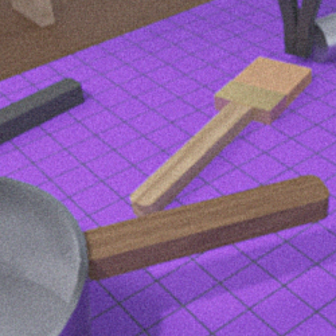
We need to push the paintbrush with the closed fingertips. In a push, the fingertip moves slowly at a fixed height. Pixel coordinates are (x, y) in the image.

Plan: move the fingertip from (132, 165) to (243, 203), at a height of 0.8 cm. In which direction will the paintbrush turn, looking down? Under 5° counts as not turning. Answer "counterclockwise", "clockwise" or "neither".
counterclockwise
